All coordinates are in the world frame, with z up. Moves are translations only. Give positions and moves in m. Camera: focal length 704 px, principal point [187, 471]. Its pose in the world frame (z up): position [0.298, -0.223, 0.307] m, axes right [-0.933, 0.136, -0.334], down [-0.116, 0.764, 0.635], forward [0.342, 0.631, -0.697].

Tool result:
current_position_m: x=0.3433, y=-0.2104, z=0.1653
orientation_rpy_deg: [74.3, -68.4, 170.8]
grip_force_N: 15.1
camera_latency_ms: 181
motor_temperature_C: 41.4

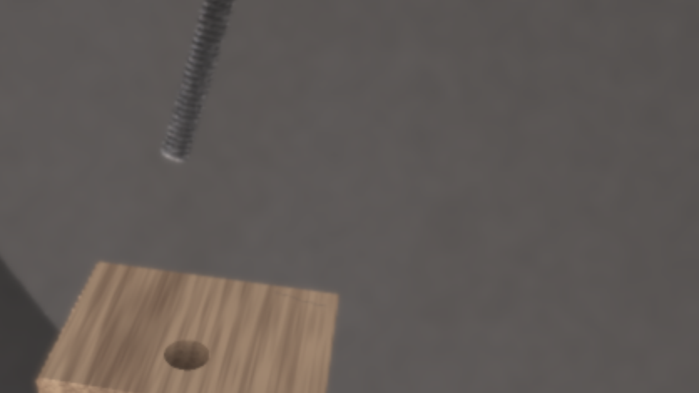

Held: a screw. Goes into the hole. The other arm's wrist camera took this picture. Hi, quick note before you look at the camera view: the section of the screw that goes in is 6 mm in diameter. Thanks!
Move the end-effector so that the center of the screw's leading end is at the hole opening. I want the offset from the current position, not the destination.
x=-0.0202, y=0.0122, z=0.0538
